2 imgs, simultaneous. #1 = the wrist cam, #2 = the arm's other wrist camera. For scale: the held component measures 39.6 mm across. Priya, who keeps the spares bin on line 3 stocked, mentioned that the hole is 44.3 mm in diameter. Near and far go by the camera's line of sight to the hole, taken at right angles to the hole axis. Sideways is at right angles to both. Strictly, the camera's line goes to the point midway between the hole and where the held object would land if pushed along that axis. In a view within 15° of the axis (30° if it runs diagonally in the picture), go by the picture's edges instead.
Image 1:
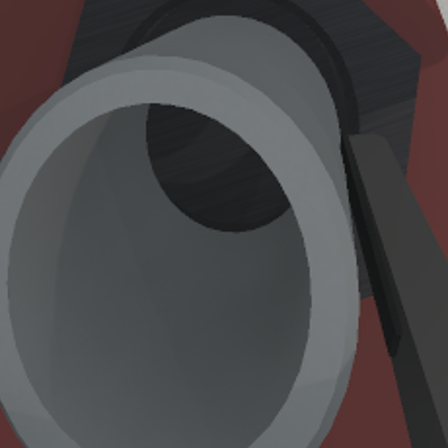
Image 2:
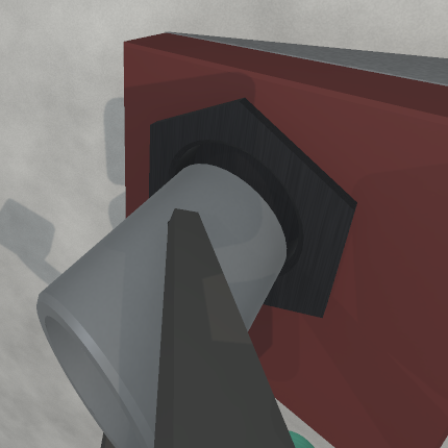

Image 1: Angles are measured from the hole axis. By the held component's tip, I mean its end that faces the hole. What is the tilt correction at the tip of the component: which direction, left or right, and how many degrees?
Left, 6.3°
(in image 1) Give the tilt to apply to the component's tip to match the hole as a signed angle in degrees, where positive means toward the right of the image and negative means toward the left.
-6.3°
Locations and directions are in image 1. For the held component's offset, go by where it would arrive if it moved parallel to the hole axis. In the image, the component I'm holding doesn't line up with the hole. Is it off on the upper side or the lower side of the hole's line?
lower
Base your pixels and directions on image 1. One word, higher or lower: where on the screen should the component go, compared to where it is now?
higher
